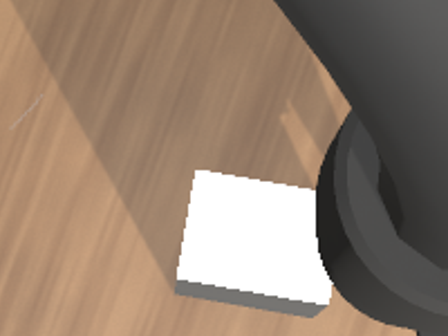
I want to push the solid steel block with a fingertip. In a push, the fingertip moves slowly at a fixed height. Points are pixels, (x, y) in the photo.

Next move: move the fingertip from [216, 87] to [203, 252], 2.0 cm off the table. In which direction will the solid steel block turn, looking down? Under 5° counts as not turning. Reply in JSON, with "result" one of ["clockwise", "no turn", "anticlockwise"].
{"result": "anticlockwise"}
